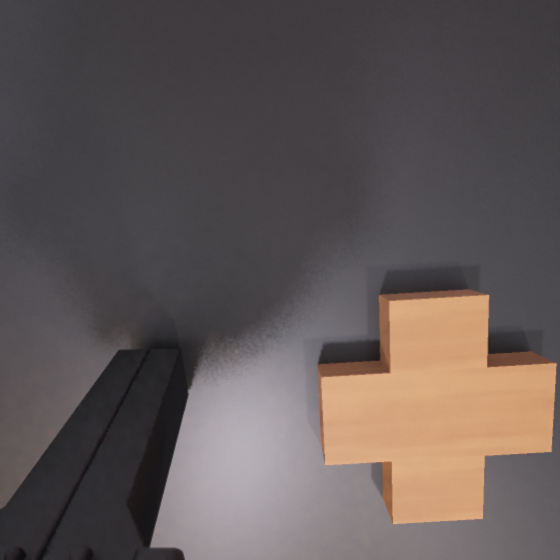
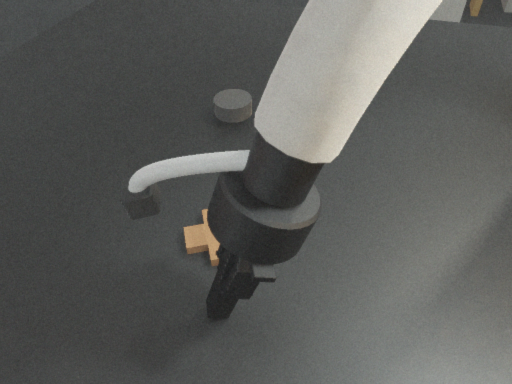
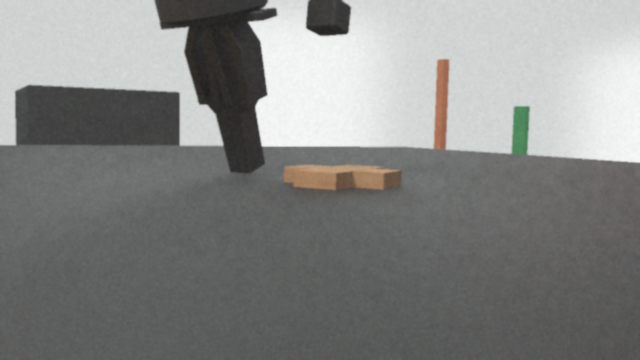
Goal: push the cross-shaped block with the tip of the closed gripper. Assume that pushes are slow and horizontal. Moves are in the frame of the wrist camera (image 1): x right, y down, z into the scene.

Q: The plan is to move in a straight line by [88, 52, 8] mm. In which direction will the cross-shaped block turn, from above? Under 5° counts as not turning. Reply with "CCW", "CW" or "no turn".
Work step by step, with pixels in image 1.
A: The push goes from [154, 373] to [415, 515].
In image 1, it goes mostly right.
The center of mass is at [431, 406].
The push's line passes below the center of mass.
Pushing right, below the center of mass, turns it counterclockwise.
Answer: CCW
